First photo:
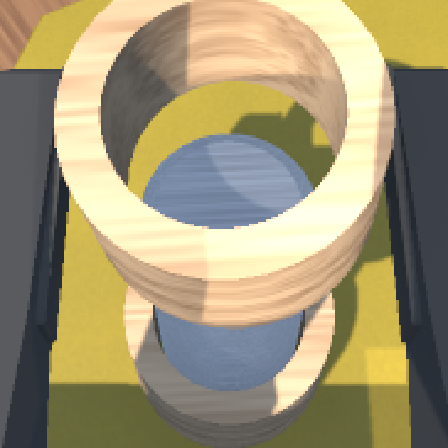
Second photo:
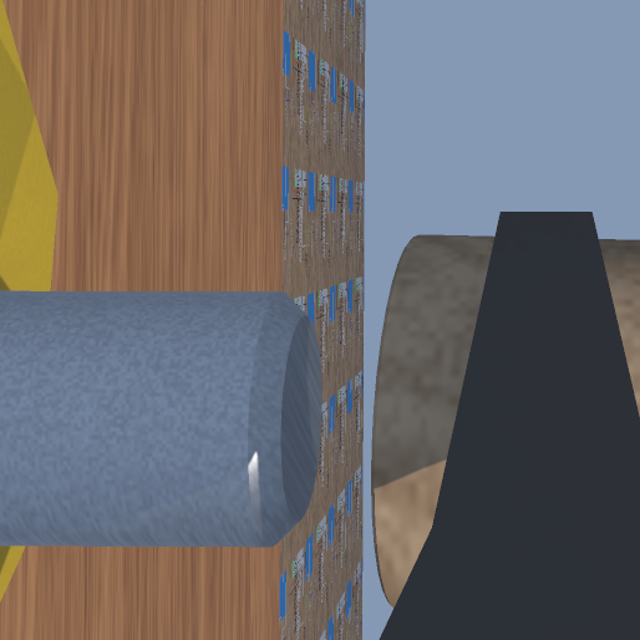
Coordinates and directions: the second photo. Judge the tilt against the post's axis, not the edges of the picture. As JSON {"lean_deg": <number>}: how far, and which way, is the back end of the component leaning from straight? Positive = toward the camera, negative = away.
{"lean_deg": 4}
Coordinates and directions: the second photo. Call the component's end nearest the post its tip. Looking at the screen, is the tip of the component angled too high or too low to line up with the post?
Too high
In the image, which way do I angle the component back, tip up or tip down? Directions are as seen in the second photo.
Tip down
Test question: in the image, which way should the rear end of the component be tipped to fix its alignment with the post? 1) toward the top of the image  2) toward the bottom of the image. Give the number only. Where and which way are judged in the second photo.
1
